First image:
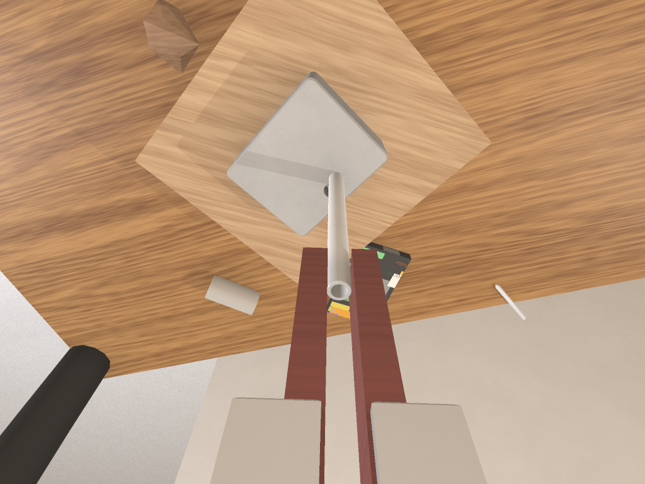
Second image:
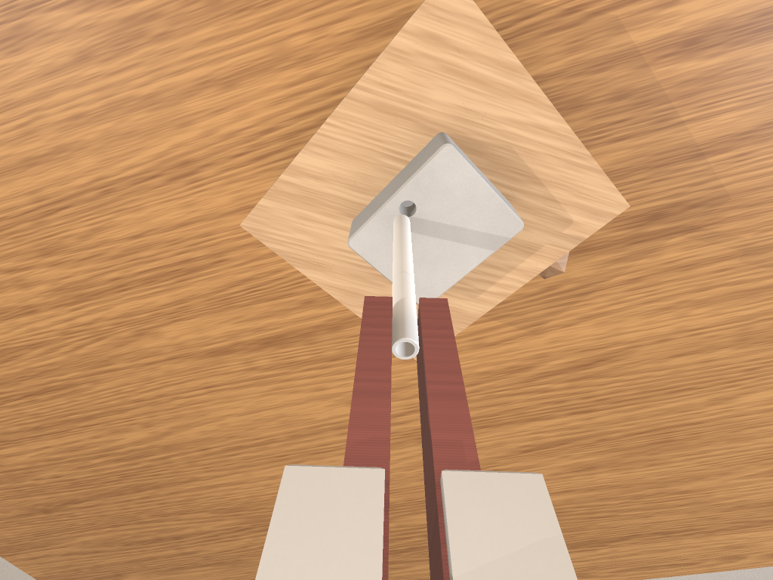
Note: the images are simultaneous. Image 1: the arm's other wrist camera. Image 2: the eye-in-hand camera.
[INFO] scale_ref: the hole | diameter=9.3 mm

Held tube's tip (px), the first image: [336, 179]
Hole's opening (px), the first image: [331, 190]
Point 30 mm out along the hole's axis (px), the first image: [330, 212]
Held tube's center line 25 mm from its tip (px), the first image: [336, 196]
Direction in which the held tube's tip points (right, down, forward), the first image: [0.02, -0.52, 0.85]
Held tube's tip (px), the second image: [401, 222]
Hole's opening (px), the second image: [407, 208]
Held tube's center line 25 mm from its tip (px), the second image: [402, 241]
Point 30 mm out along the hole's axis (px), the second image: [409, 231]
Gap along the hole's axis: 0 mm
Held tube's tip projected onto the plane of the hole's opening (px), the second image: [401, 222]
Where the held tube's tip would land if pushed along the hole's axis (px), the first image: [336, 179]
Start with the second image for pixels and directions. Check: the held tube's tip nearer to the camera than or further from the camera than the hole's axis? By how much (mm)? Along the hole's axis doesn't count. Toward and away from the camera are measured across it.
8 mm further
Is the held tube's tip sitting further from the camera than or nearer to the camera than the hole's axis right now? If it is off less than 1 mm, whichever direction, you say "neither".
Further
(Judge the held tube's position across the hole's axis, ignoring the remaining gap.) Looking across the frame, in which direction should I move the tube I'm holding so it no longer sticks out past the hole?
To the right.
